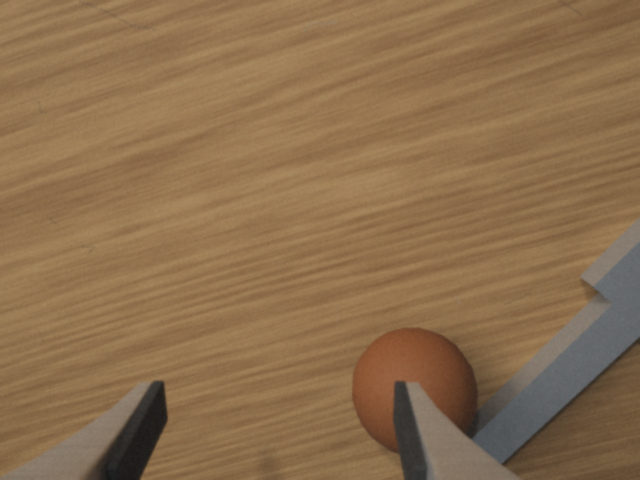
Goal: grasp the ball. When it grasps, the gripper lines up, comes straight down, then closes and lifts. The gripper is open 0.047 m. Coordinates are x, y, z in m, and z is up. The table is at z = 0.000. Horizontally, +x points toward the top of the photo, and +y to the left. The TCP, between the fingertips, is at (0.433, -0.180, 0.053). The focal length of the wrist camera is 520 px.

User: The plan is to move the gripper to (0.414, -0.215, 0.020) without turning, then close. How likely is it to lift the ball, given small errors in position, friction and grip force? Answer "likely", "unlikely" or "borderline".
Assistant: likely

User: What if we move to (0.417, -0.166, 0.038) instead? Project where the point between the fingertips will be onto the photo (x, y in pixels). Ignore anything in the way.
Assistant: (227, 421)

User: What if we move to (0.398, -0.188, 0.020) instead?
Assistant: (320, 439)

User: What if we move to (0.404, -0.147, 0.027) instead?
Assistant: (169, 433)
